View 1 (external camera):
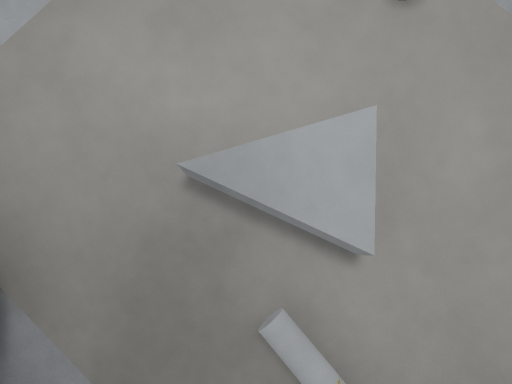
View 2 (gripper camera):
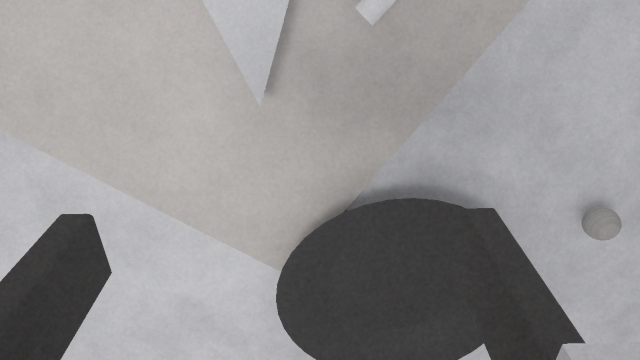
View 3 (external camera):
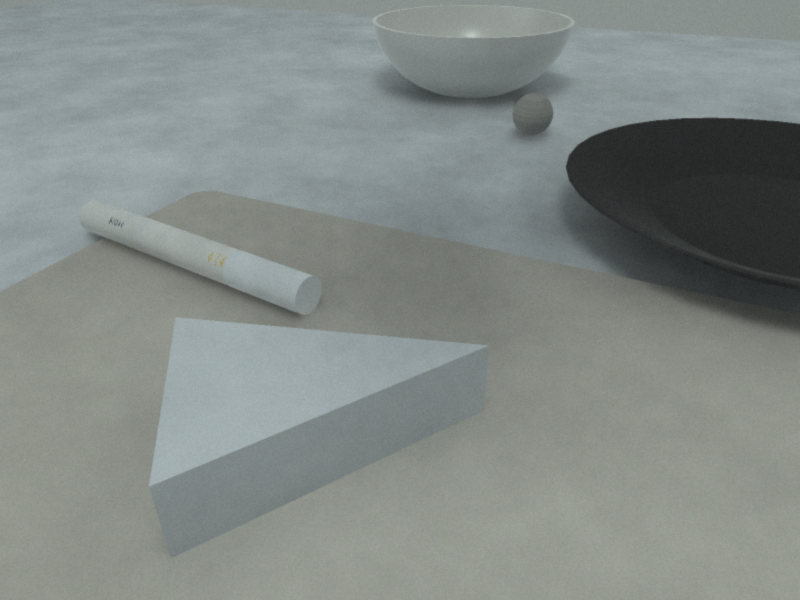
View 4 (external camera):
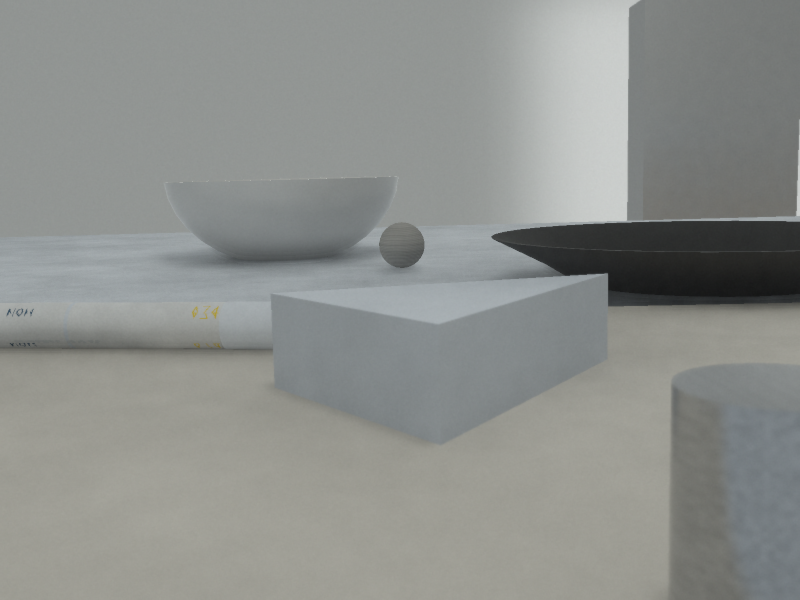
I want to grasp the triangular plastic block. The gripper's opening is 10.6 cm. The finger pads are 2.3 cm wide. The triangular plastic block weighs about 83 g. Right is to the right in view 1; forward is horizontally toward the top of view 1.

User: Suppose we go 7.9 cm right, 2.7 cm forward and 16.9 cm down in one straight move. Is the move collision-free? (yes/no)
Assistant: yes
